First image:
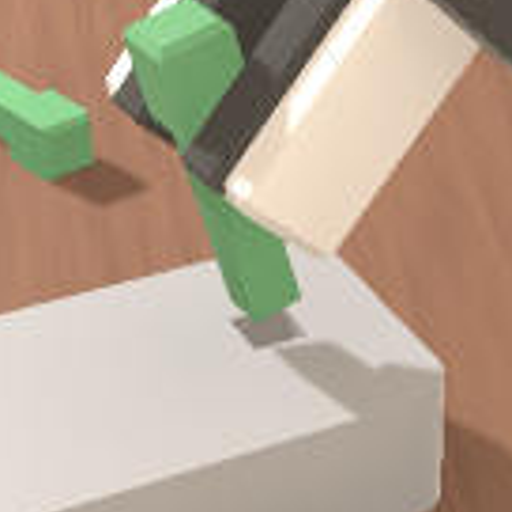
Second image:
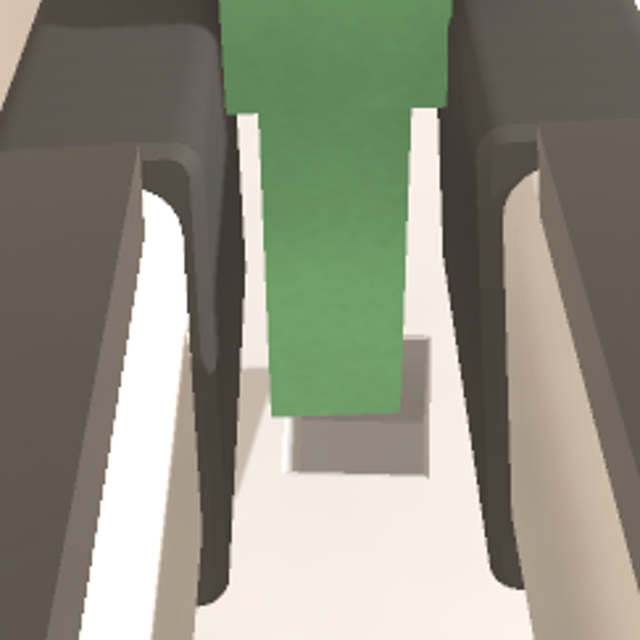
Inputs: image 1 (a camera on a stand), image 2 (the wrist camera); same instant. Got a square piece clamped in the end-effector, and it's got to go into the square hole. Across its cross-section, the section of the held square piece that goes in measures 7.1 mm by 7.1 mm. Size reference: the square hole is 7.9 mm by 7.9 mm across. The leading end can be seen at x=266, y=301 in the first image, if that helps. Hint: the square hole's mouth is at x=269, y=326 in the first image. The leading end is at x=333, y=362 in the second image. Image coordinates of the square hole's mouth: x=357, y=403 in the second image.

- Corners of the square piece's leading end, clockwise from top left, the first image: x=235, y=302, x=274, y=279, x=298, y=300, x=258, y=323
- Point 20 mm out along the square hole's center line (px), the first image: x=264, y=194
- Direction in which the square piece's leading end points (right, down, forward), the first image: [0.18, 0.68, 0.71]
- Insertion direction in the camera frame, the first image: [-0.04, 0.77, 0.64]
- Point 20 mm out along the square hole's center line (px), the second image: x=352, y=290
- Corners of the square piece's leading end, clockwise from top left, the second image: x=275, y=316, x=385, y=311, x=392, y=410, x=278, y=414
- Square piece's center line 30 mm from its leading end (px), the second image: x=331, y=20
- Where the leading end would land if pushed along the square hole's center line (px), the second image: x=334, y=388
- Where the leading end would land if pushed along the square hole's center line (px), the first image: x=268, y=333
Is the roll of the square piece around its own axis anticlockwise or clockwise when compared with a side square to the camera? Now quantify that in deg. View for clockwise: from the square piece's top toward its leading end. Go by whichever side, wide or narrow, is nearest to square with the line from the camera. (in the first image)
Hard to tell from this view: somewhere between 0° and 30° anticlockwise. I'd look again from closer, or from another side.
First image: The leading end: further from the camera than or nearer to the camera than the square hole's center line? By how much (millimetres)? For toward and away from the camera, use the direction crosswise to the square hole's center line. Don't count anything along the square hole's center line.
Nearer, 2 mm
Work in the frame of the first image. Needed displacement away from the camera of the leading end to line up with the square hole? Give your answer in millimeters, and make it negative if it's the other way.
2
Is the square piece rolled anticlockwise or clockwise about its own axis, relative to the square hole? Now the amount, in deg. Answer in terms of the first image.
Anticlockwise, 5°
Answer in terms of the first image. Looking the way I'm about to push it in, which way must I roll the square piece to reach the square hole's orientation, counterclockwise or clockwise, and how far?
Clockwise, 5°.
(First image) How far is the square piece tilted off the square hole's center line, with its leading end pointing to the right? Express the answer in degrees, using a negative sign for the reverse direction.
13
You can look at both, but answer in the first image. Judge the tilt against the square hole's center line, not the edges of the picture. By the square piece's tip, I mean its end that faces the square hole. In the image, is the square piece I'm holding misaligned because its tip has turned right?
Yes
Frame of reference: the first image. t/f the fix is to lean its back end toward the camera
false
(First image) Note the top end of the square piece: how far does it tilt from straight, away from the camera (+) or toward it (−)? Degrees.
-5°
